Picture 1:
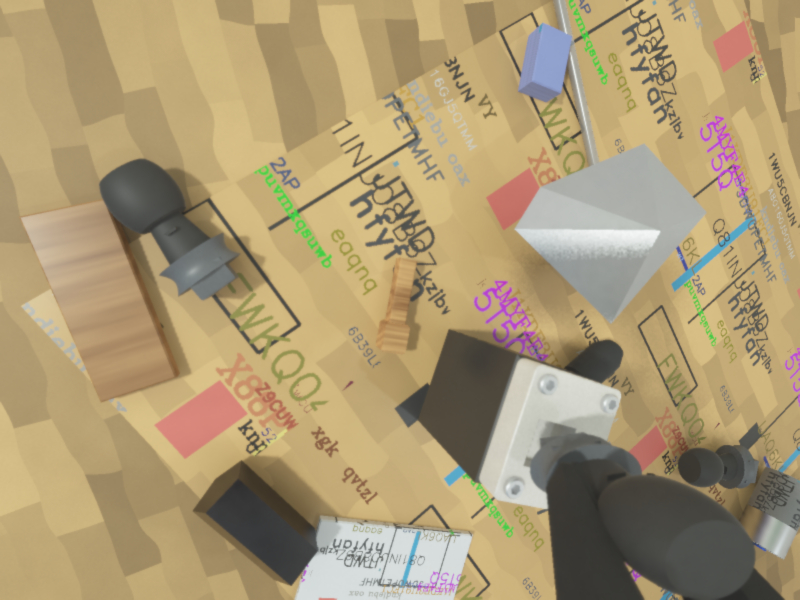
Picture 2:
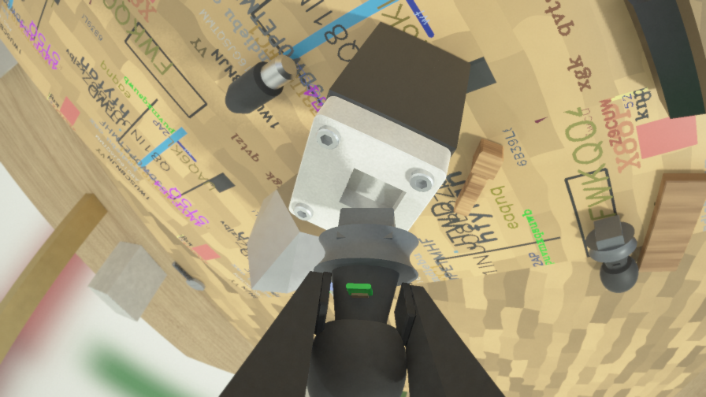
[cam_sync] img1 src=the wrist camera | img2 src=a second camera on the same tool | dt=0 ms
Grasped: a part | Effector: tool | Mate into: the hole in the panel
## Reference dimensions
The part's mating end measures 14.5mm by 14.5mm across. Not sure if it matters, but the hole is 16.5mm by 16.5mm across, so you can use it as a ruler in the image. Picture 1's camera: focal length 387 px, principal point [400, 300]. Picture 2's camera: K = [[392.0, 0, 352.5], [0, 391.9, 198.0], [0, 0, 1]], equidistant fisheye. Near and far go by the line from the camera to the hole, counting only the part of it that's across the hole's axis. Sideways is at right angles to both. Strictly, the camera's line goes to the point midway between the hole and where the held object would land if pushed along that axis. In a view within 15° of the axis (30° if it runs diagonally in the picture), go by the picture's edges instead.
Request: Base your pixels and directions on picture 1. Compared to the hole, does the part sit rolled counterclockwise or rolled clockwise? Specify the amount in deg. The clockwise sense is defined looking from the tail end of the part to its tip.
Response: 24 degrees counterclockwise

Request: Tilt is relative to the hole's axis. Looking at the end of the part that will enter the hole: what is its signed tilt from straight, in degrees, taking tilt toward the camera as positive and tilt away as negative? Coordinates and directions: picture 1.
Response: -14°

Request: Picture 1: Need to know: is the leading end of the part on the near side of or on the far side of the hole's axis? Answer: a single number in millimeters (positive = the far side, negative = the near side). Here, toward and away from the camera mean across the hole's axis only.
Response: -2.2

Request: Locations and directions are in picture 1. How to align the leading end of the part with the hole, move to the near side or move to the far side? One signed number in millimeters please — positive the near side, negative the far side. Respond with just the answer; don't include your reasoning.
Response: -2.2

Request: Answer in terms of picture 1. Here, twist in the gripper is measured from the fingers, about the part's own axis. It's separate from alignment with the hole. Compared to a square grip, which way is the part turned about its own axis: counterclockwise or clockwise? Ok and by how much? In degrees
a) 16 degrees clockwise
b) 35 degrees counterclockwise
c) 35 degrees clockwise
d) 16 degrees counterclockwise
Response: d
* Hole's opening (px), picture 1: [550, 446]
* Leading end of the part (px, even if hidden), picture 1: [563, 457]
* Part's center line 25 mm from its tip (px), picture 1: [615, 493]
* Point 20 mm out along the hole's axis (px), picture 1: [597, 477]
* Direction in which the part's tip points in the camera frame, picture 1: [-0.10, 0.05, 0.99]
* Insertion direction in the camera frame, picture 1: [-0.30, -0.08, 0.95]
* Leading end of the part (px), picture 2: [370, 221]
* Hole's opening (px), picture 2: [371, 197]
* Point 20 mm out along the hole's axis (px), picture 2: [350, 249]
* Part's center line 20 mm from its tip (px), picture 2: [364, 286]
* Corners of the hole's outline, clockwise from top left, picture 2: [353, 167], [406, 192], [386, 223], [338, 201]
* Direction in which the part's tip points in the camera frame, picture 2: [0.10, -0.80, 0.59]
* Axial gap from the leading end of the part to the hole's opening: 8.6 mm
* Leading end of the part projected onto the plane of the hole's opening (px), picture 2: [378, 200]
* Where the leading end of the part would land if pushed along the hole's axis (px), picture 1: [545, 445]

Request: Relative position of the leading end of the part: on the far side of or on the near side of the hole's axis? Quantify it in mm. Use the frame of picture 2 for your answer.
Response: 0.3 mm to the far side
